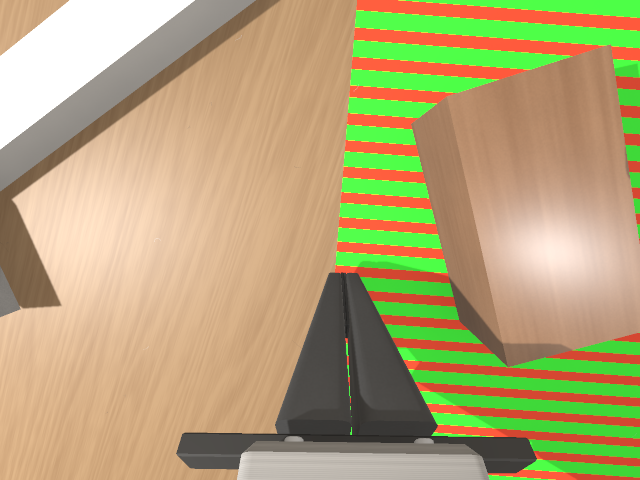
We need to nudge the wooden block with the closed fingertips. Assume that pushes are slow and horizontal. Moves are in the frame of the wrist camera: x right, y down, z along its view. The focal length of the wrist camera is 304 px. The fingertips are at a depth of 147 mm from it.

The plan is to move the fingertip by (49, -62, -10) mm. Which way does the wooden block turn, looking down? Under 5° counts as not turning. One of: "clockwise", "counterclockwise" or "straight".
clockwise
